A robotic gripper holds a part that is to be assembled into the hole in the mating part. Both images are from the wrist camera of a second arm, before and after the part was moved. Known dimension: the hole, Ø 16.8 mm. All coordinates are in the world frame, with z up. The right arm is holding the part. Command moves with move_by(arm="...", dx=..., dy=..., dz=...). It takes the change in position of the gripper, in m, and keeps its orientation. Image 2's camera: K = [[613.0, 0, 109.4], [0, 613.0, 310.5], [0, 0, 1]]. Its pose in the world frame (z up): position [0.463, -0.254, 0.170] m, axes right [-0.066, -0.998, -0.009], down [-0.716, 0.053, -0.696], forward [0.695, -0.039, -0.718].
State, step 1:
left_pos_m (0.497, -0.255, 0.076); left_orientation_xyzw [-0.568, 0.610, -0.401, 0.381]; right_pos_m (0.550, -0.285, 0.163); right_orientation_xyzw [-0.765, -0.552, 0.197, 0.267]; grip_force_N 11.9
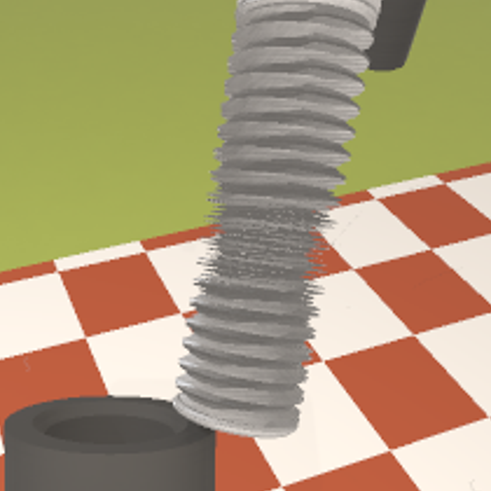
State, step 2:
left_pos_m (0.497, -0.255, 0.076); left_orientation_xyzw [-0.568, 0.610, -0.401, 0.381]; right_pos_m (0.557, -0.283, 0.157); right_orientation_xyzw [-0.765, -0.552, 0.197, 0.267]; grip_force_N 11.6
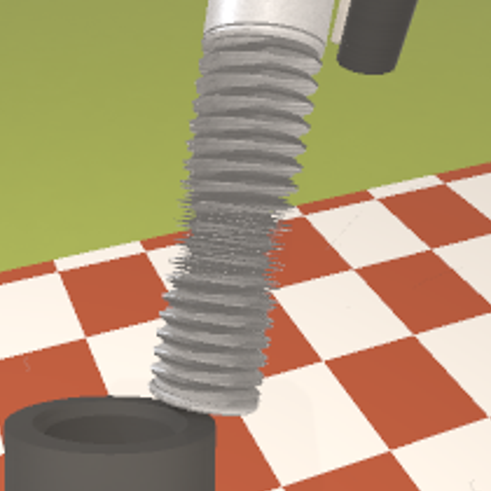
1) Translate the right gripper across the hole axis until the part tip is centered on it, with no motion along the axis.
move_by(arm="right", dx=-0.004, dy=0.013, dz=0.004)
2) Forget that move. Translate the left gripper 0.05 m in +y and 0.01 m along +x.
move_by(arm="left", dx=0.010, dy=0.050, dz=0.000)
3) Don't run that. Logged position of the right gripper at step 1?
(0.550, -0.285, 0.163)
